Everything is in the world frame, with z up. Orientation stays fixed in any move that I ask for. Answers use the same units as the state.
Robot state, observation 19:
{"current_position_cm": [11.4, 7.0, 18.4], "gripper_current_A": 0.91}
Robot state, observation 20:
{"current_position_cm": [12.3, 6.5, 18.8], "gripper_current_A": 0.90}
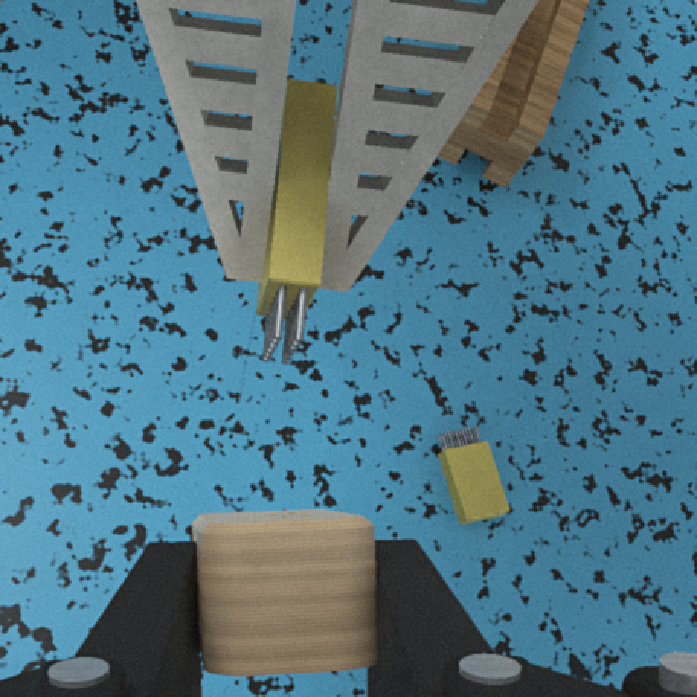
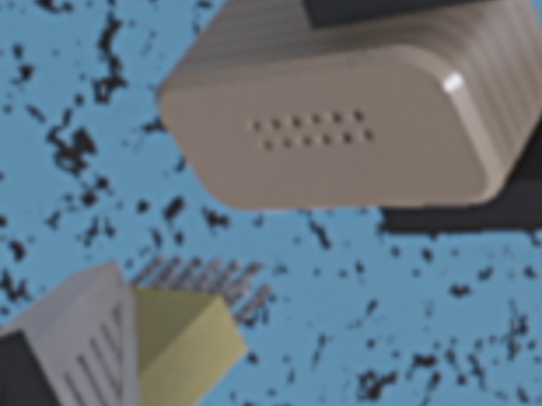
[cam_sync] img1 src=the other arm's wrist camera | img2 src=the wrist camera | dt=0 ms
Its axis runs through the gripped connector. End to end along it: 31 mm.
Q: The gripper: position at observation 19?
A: [11.4, 7.0, 18.4]
